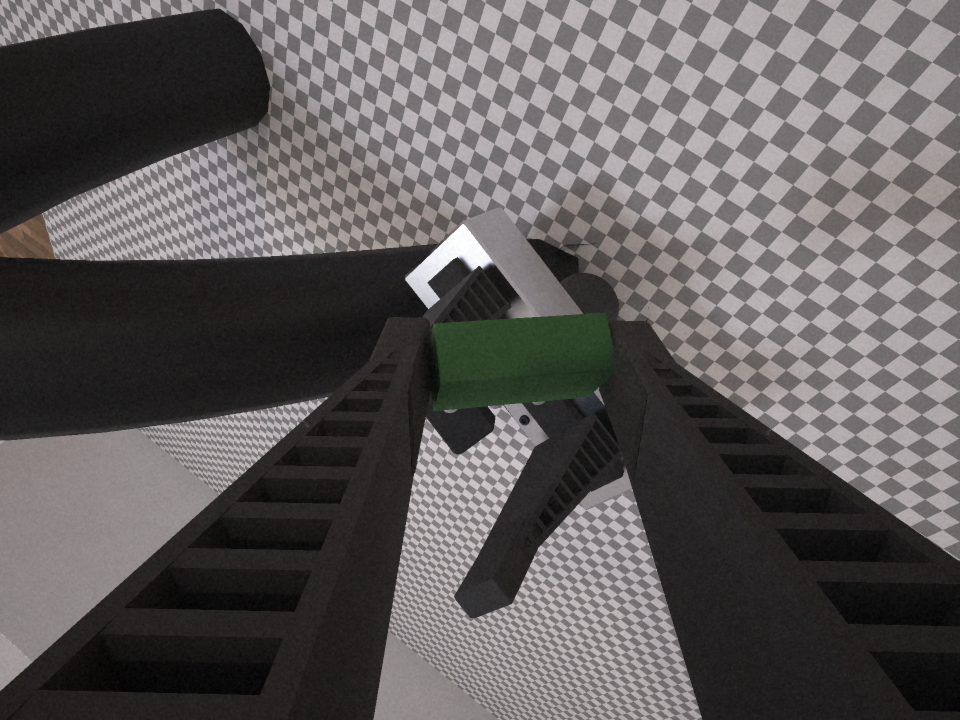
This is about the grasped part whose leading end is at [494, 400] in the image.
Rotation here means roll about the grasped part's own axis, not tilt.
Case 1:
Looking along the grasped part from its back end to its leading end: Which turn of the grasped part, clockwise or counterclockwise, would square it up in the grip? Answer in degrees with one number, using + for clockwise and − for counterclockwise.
+8.7
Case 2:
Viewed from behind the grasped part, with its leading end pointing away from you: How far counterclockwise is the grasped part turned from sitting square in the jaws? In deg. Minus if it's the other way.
+8.7
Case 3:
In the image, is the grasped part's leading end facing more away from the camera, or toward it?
away
